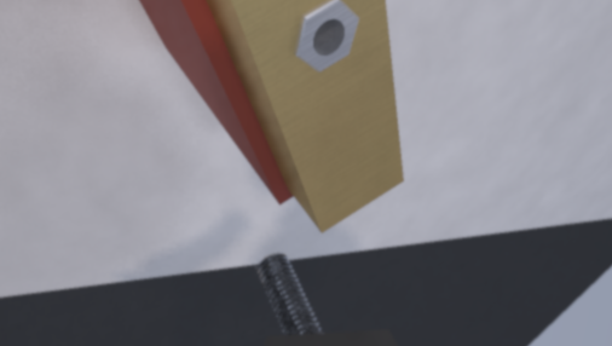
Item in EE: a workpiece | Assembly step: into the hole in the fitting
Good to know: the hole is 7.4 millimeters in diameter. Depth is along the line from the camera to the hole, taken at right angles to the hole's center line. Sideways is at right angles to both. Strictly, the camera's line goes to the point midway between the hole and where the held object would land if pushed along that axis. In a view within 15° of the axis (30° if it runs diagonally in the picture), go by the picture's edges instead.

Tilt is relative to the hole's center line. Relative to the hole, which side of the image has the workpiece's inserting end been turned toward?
Right
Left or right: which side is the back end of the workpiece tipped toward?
Left
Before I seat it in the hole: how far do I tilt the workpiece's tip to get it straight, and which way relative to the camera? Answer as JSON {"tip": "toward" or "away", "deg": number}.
{"tip": "away", "deg": 3}
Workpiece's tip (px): (271, 261)
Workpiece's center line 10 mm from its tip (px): (292, 310)
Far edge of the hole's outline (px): (336, 50)
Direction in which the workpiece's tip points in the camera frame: [-0.40, -0.81, 0.44]
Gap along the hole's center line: 32.2 mm
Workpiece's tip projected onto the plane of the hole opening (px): (200, 153)
